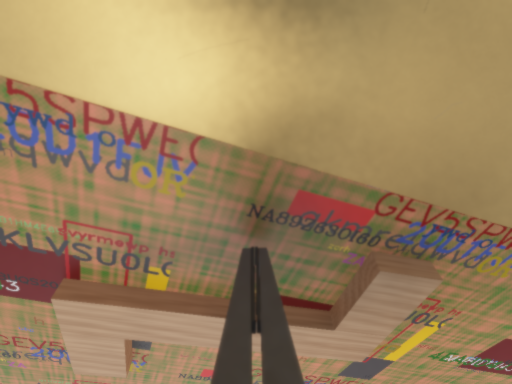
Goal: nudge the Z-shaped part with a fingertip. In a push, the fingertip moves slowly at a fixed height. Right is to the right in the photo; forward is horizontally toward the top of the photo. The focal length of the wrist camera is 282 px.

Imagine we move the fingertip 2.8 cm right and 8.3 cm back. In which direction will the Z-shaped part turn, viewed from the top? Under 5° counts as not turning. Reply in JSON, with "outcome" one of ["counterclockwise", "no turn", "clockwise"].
{"outcome": "clockwise"}

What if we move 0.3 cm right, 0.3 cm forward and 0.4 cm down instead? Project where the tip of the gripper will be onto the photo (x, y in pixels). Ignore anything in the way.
[262, 241]
